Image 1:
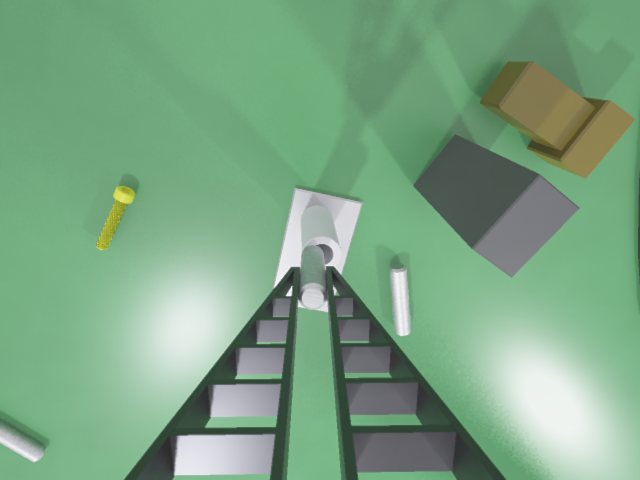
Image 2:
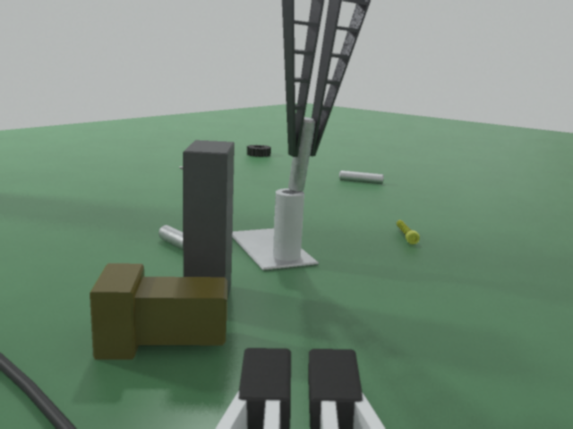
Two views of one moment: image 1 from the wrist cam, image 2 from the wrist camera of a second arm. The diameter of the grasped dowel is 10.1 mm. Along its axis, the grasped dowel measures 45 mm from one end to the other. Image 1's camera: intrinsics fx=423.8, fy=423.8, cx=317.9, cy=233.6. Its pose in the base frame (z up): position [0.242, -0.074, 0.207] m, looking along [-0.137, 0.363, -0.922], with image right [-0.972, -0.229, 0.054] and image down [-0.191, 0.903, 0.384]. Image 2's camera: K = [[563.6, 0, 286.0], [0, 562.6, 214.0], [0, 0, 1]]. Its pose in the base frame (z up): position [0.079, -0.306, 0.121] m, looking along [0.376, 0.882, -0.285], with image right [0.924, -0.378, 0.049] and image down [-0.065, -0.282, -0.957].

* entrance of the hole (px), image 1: (321, 254)
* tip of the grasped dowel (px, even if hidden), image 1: (312, 255)
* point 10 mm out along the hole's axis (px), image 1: (323, 264)
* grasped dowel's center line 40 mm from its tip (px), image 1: (312, 291)
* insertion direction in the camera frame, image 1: [-0.05, -0.38, 0.92]
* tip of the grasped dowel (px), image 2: (295, 190)
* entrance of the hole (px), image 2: (290, 192)
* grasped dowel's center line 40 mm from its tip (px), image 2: (305, 127)
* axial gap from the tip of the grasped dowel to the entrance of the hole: 1 mm
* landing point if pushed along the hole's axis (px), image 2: (295, 191)
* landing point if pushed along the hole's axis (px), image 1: (312, 254)

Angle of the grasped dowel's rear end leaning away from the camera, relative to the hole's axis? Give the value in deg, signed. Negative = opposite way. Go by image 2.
-3.8

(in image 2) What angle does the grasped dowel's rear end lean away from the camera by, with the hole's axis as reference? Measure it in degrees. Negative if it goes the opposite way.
-3.8

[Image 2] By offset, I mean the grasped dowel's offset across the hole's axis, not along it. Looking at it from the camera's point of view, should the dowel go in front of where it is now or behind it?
front

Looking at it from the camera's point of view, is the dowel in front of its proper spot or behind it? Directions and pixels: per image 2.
behind

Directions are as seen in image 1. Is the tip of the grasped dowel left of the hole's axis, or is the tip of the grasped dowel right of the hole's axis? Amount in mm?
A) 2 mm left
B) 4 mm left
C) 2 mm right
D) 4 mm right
B

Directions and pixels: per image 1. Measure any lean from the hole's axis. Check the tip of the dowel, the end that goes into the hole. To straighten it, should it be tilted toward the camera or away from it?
Toward the camera

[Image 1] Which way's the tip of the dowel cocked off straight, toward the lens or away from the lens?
Away
